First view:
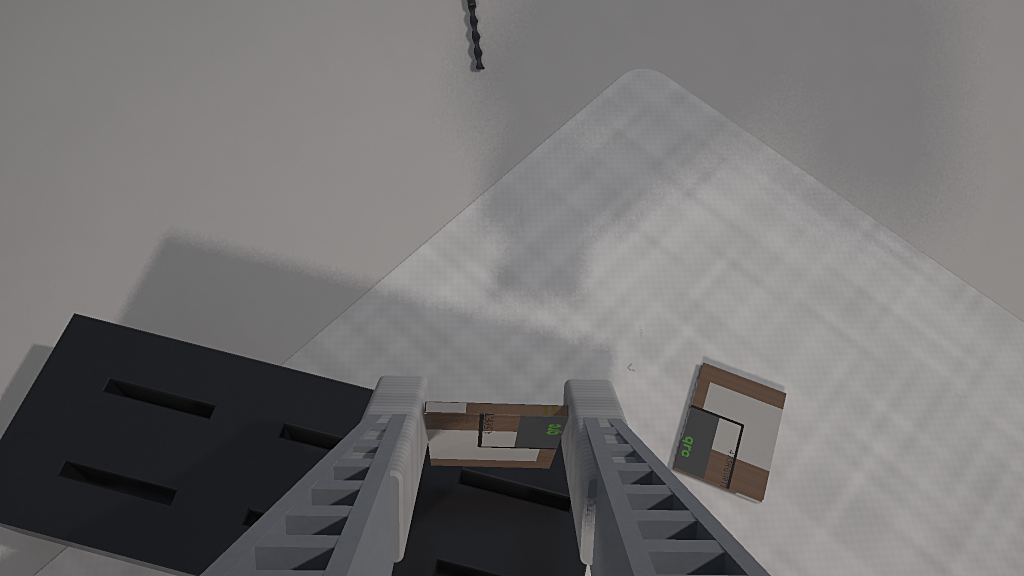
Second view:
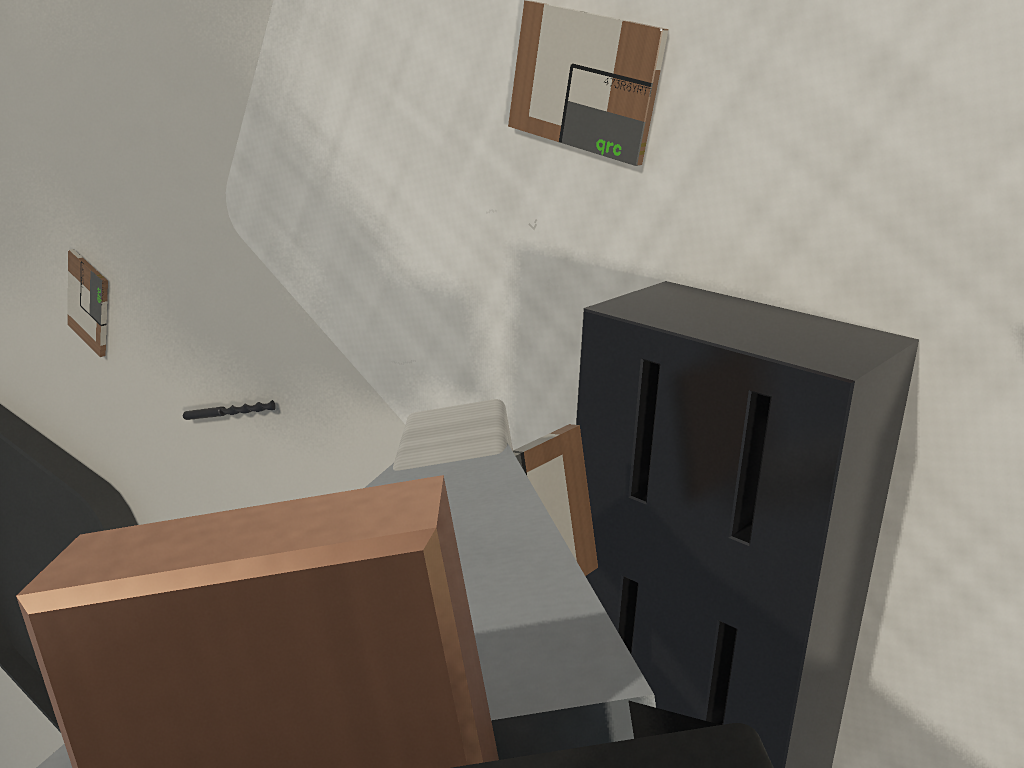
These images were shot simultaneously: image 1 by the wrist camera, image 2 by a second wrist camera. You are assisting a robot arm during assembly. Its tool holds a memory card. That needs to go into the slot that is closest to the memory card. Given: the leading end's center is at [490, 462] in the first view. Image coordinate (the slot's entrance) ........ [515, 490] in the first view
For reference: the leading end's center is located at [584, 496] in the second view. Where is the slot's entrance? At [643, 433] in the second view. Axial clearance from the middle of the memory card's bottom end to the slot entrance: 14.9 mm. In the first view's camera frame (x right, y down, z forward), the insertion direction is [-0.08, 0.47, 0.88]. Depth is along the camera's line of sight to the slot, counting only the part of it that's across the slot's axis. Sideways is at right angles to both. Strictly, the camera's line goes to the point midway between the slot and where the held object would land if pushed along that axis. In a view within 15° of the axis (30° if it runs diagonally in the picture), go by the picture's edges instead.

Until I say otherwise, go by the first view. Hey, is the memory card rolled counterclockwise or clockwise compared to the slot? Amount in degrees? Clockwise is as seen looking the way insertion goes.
Counterclockwise, 13 degrees

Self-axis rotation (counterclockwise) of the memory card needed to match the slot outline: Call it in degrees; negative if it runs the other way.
-13

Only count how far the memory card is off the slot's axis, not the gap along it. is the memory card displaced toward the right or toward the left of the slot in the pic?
toward the left

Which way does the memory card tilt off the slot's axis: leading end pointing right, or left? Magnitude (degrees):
0 degrees

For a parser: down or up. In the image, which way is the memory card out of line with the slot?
up

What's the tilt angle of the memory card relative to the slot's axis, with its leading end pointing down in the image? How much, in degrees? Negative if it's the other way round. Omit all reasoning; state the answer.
1
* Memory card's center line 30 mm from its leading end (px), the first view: [496, 412]
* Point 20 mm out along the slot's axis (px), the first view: [522, 467]
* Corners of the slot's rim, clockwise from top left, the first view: [462, 469], [572, 497], [569, 511], [458, 482]
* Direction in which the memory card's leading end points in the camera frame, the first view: [-0.07, 0.48, 0.87]
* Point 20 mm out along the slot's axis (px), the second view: [571, 471]
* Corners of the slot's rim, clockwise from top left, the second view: [642, 360], [658, 365], [645, 502], [629, 496]
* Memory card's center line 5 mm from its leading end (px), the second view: [565, 507]
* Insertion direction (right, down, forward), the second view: [0.65, -0.25, 0.71]
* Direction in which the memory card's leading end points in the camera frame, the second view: [0.66, -0.26, 0.70]
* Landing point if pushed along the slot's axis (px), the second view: [636, 466]
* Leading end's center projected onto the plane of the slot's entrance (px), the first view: [487, 479]

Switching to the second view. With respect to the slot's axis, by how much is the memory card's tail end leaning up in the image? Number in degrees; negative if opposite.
0
